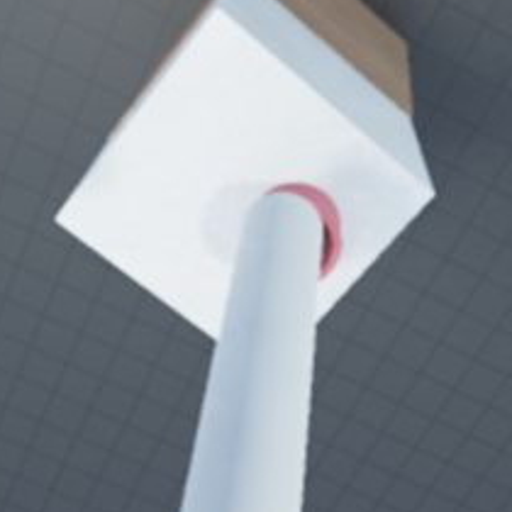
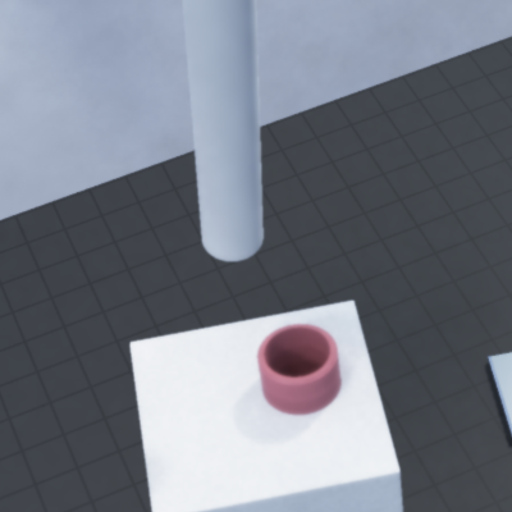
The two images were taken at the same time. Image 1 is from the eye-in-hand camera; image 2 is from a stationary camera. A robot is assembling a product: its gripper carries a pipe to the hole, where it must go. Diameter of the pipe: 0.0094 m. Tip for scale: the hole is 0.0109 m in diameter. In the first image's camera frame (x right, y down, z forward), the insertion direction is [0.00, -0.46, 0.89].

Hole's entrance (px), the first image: (294, 245)
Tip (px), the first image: (282, 229)
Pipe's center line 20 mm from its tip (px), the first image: (268, 321)
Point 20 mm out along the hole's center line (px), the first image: (291, 300)
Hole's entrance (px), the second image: (297, 352)
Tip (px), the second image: (232, 237)
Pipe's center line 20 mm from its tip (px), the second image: (227, 151)
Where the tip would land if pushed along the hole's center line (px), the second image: (248, 330)
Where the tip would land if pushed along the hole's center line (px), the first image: (286, 177)

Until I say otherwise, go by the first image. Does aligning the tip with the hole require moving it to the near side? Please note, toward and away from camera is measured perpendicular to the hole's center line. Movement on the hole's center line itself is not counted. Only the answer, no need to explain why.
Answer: No

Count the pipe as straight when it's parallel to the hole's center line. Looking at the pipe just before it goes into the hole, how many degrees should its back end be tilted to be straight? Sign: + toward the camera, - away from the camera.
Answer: +9°

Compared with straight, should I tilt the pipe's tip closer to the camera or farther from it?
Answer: Farther from the camera.

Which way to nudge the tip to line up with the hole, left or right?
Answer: Right

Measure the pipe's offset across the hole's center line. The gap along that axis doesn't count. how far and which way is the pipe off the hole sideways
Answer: 1.7 mm left

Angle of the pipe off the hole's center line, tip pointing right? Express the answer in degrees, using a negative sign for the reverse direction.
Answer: 2

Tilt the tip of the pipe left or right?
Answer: Left

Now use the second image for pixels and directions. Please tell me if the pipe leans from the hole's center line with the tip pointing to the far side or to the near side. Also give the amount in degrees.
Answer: 8 degrees to the far side

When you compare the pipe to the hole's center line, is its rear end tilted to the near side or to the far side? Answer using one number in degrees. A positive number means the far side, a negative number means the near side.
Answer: -8
